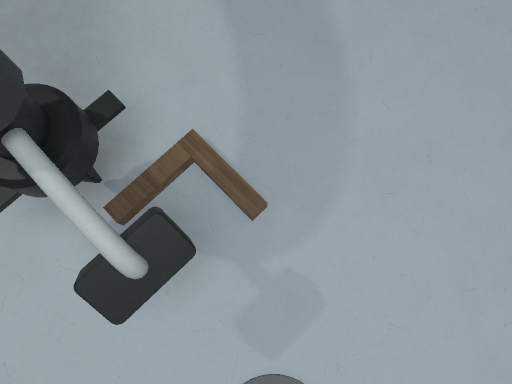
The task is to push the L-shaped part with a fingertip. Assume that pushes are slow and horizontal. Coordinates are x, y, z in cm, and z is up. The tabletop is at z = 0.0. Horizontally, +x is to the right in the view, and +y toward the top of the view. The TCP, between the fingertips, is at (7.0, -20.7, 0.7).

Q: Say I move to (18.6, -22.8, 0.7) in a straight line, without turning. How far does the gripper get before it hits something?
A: About 3.1 cm
